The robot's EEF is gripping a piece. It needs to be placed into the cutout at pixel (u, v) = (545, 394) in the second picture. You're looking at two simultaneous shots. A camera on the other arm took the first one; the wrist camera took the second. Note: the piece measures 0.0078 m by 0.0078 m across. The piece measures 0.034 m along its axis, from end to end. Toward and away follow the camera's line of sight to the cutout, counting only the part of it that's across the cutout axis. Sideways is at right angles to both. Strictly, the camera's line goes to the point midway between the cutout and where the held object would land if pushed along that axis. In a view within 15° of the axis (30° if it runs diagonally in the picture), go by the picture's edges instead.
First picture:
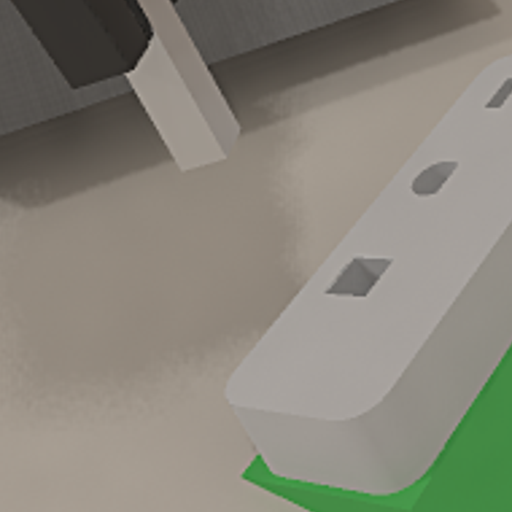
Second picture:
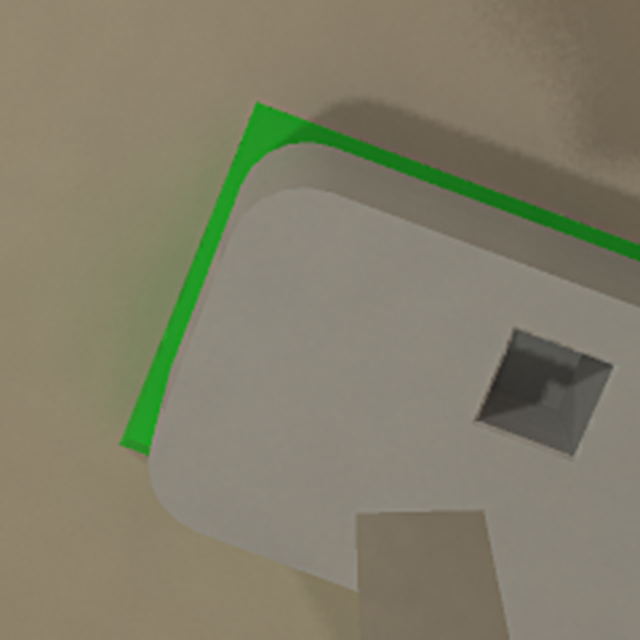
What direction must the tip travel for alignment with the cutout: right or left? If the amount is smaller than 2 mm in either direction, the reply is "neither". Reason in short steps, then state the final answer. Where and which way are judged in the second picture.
Tip at [421, 570], cutout at [545, 394]
Gap along the axis ≈ 36.9 mm
Pushed straight in, it lands at [396, 343]
Its miss has a component of 134.2 px left
Scale that way ≈ 11.74 px/mm
Offset = 134.2 / 11.74 = 11.4 mm
Answer: right
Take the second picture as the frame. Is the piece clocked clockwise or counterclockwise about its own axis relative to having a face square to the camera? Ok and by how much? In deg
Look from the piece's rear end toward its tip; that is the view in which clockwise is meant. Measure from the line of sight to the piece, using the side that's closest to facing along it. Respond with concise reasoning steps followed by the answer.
Across its tip, its midline runs from [358, 572] to [485, 569]
Square to the camera, that would run from [358, 575] to [485, 565]
So it's rolled about 4° clockwise
Answer: clockwise, 4°
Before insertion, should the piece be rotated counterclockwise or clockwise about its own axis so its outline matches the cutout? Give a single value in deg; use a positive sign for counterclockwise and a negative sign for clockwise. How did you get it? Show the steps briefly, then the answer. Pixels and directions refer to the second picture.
Across its tip, its midline runs from [358, 572] to [485, 569]
Matched to the cutout, that would run from [362, 548] to [481, 592]
So it's rolled about 24° counterclockwise
Answer: -24
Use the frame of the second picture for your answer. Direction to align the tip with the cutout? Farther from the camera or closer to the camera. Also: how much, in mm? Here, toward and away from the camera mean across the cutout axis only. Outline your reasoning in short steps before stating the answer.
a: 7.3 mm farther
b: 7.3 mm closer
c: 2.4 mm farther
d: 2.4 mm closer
The second picture: tip at [421, 570], cutout at [545, 394]
The first picture: tip at [211, 150], cutout at [359, 275]
Let g be the gap along the axis, d the offset away from the second picture's camera, and s the offset to the right in the second picture
s ≈ -11.4 mm
In the second picture it looks 7.9 mm out along the axis: 0.42 g + 0.9 d + 0.09 s = 7.9
In the first picture it looks 27.3 mm out along the axis: 0.86 g - 0.16 d + 0.49 s = 27.3
Solving: g = 36.9 mm, d = -7.3 mm
Answer: a
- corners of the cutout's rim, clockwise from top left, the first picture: [354, 255], [393, 258], [364, 295], [325, 291]
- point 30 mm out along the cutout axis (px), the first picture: [281, 131]
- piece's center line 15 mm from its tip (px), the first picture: [166, 69]
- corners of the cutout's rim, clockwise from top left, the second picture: [516, 330], [615, 366], [574, 458], [477, 422]
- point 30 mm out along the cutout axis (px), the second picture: [608, 581]
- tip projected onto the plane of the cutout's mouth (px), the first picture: [315, 332]
